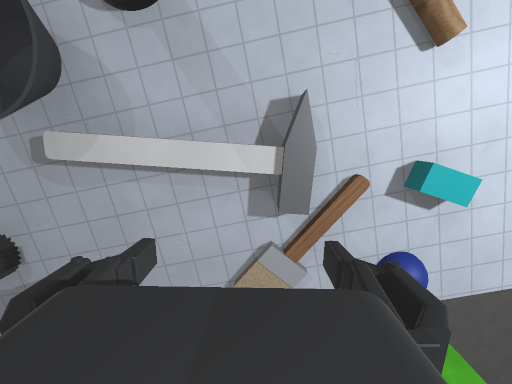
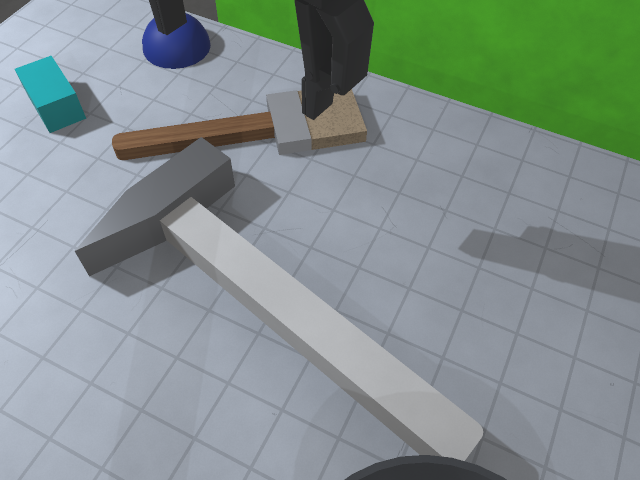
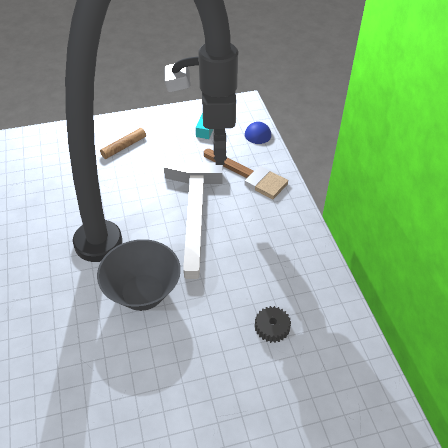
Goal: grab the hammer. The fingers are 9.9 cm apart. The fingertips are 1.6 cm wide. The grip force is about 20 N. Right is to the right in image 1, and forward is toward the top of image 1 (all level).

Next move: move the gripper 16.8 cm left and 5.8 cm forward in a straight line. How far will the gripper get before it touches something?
All the way
